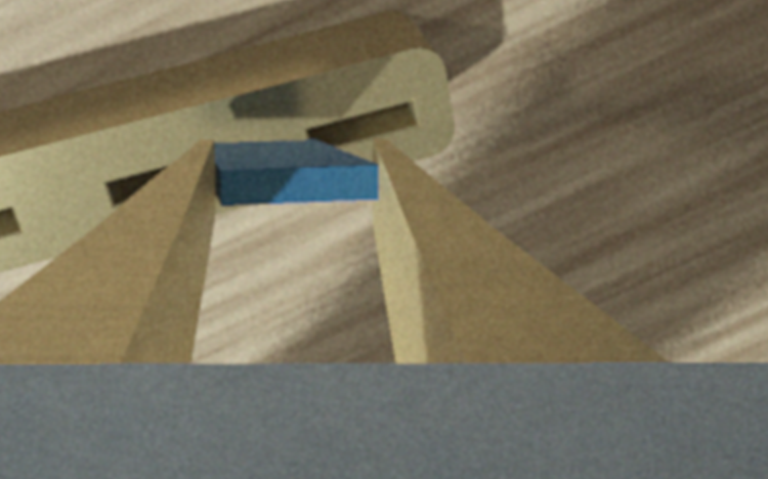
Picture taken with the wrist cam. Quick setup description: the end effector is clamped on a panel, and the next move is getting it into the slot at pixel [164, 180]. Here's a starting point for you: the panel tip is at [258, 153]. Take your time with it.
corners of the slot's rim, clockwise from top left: [105, 183], [215, 154], [222, 178], [113, 206]
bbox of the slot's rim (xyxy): [105, 154, 222, 206]
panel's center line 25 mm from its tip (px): [270, 162]
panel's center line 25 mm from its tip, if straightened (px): [268, 208]
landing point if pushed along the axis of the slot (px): [254, 133]

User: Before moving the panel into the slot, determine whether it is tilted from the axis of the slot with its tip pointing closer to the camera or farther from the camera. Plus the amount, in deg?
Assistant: 23.7° farther

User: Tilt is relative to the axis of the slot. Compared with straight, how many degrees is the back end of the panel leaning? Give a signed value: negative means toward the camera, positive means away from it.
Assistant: -23.7°

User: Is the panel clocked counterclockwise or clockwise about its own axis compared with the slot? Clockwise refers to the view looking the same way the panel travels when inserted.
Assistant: clockwise

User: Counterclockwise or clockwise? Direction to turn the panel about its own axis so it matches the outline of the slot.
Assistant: counterclockwise

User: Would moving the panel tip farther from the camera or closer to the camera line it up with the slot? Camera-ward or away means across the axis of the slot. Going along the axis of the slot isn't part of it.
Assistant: farther

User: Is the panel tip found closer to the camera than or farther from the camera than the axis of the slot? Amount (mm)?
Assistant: 10.8 mm closer

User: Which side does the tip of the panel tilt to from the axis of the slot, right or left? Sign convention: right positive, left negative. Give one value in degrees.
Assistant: -2.7

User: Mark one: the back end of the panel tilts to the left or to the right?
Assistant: right
